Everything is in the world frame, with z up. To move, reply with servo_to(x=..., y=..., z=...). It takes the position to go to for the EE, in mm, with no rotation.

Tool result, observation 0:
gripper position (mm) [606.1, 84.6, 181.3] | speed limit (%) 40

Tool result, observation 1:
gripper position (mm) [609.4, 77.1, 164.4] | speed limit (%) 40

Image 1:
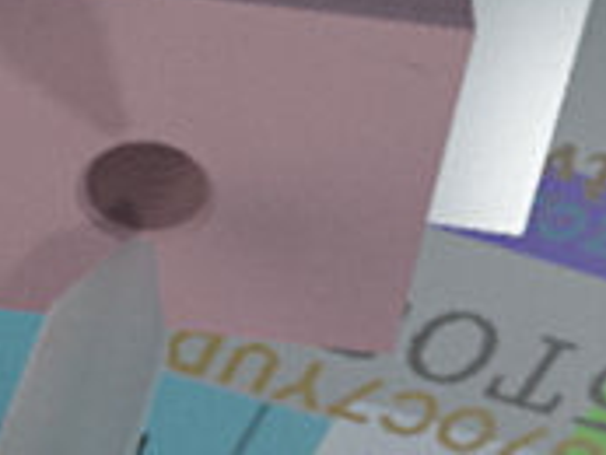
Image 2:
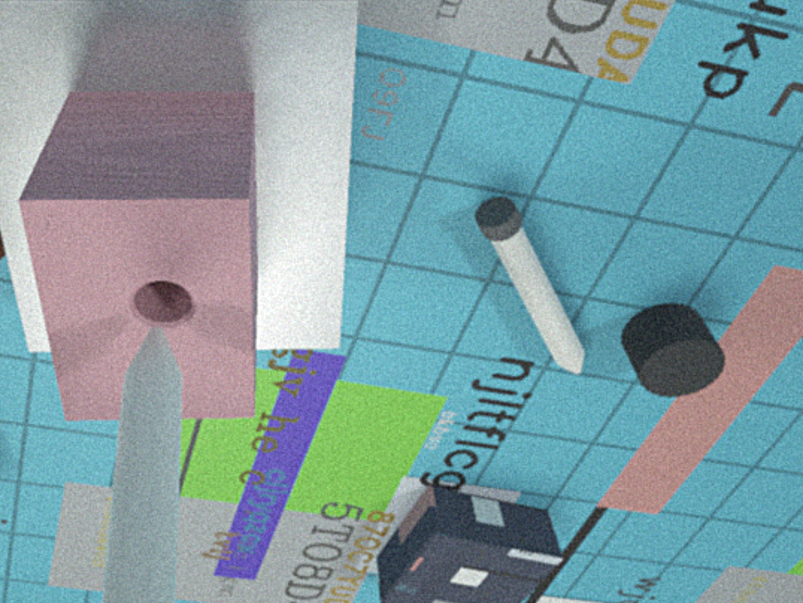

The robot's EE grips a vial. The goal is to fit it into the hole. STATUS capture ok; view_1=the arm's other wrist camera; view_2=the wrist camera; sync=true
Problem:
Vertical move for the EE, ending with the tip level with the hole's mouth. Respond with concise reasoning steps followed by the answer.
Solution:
Now at [609.4, 77.1, 164.4]
Move by [0.0, 0.0, -5.3]
x: 609.4 + 0.0 = 609.4
y: 77.1 + 0.0 = 77.1
z: 164.4 - 5.3 = 159.1
Answer: servo_to(x=609.4, y=77.1, z=159.1)
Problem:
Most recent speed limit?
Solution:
40%
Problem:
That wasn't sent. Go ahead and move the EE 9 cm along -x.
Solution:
servo_to(x=519.4, y=77.1, z=164.4)
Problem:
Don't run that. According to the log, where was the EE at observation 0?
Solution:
[606.1, 84.6, 181.3]
